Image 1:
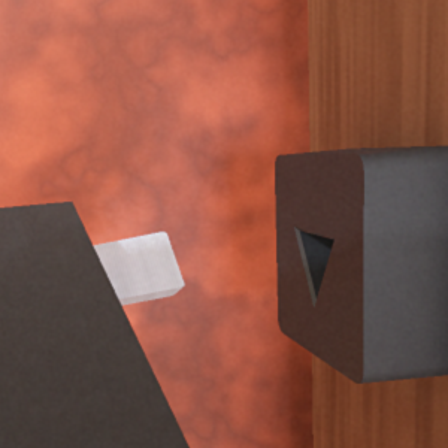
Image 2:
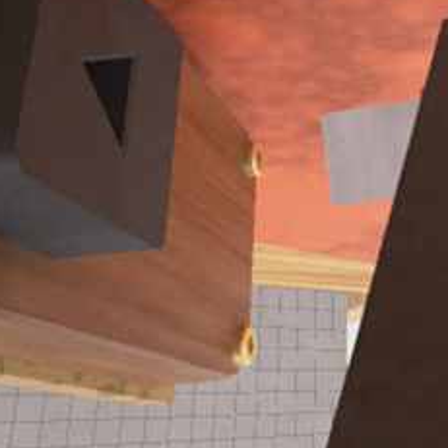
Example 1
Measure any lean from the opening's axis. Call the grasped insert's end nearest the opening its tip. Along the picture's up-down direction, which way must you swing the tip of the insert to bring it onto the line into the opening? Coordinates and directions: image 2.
Upward

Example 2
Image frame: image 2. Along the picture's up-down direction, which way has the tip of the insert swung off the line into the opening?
Downward

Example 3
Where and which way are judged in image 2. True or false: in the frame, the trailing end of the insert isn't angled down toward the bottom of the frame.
True

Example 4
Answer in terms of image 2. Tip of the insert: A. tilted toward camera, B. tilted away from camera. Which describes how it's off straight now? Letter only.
B

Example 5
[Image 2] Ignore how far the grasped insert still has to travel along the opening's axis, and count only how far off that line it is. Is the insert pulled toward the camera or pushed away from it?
pulled

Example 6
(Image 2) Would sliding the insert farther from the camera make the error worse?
No

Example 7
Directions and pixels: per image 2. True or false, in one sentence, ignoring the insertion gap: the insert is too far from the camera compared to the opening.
False, it is not too far from the camera.

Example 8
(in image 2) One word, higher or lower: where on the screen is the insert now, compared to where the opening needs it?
lower

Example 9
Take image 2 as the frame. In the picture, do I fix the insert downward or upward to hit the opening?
Fix it upward in the picture.

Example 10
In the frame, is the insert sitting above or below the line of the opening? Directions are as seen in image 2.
Below
